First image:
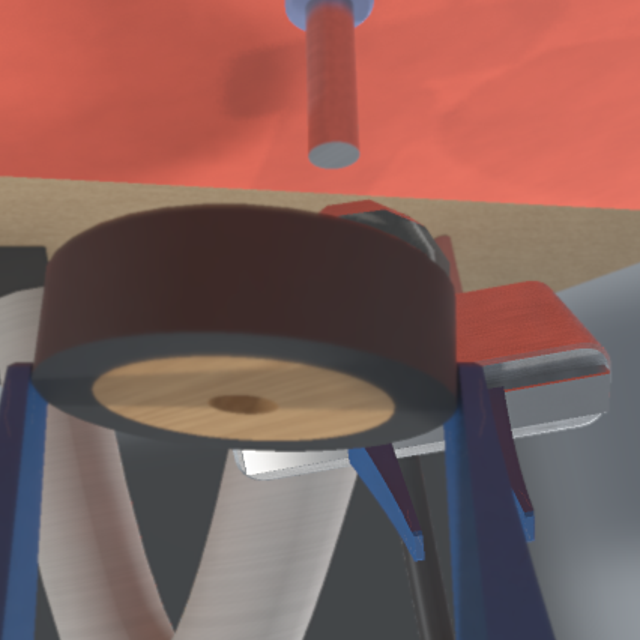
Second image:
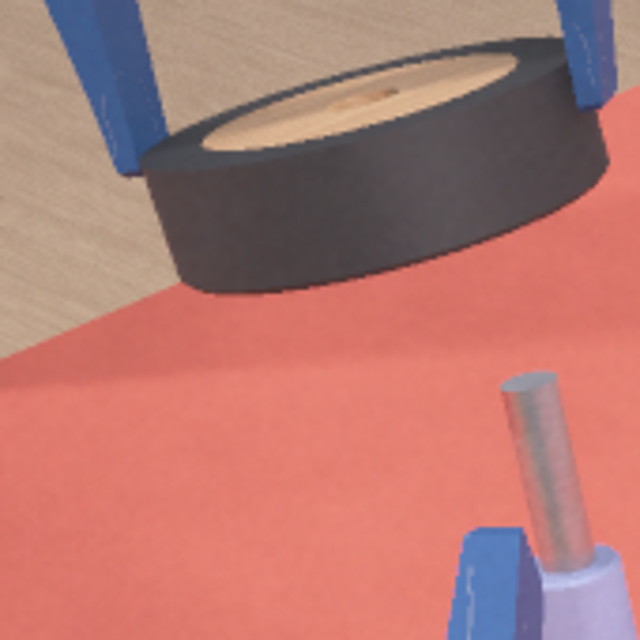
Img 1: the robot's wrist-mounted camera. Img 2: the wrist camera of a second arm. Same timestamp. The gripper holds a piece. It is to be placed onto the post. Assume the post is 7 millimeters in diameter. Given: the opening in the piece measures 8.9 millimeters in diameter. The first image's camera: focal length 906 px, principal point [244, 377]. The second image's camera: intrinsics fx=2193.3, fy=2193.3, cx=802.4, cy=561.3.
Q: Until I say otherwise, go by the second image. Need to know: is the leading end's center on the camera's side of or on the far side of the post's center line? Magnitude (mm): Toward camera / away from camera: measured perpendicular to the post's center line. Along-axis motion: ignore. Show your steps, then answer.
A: The second image: leading end at [397, 220], post at [528, 381]
The first image: leading end at [250, 297], post at [334, 156]
Let g be the gap along the axis, d the offset away from the second image's camera, and s the offset to the right in the second image
s ≈ -10.7 mm
In the second image it looks 21.5 mm out along the axis: 0.95 g + 0.3 d + 0.01 s = 21.5
In the first image it looks 17.1 mm out along the axis: 0.86 g - 0.5 d - 0.09 s = 17.1
Solving: g = 21.3 mm, d = 4.4 mm
Answer: Far side, 4.4 mm

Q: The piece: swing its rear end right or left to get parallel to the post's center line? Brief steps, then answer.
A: Leading end at [397, 220]
10 mm back along its center line: [372, 137]
If it were straight, that would be at [377, 136]
The difference has a component of 5.1 px left
At about 8.75 px/mm, that's 5.1 / 8.75 = 0.6 mm
Its rear end leans asin(0.6 / 10) = 3° that way, so its leading end points right
Answer: Right

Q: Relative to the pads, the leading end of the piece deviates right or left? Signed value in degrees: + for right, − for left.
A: +4

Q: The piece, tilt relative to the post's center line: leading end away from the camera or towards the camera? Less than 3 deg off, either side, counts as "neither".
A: neither
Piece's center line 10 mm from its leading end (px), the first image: [245, 371]
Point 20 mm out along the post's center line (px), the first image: [338, 291]
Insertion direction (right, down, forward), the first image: [0.00, -0.96, 0.29]
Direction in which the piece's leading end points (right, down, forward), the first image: [0.06, -0.95, 0.30]
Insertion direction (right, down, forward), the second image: [0.16, 0.90, 0.40]
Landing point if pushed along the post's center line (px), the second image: [438, 389]
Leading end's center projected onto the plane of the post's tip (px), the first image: [250, 151]
